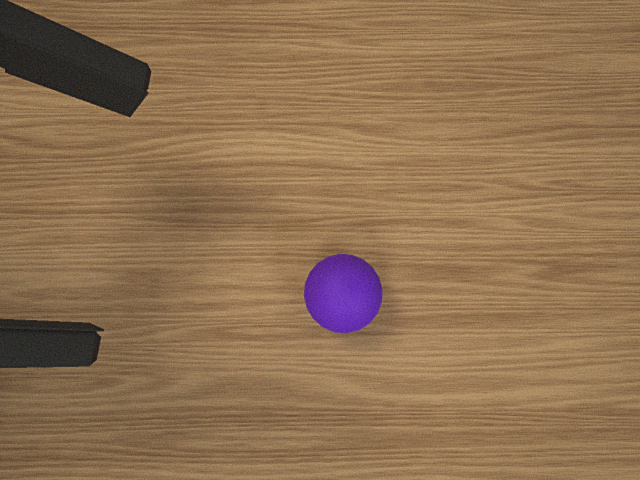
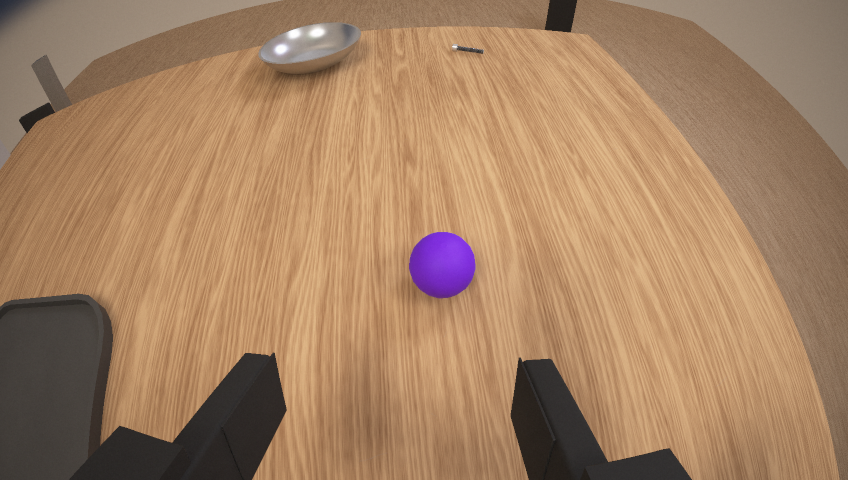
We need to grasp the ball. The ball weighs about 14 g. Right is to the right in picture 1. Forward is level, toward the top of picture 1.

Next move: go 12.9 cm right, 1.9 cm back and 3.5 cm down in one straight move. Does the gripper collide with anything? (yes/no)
no
